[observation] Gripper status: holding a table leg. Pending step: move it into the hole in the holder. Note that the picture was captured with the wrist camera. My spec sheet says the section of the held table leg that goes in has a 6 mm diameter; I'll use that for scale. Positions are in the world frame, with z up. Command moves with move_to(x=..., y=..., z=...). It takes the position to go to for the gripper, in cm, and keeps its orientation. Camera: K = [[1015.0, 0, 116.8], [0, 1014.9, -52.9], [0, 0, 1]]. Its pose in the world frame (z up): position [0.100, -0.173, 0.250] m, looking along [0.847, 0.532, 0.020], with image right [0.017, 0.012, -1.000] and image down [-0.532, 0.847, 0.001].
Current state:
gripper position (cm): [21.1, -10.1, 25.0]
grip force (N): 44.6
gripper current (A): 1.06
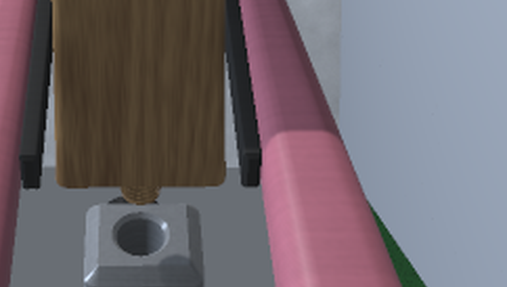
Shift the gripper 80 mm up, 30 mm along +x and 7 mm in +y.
move_to(x=24.1, y=-9.4, z=33.0)
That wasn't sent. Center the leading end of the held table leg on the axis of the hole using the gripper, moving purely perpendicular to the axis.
move_to(x=21.1, y=-10.1, z=25.0)
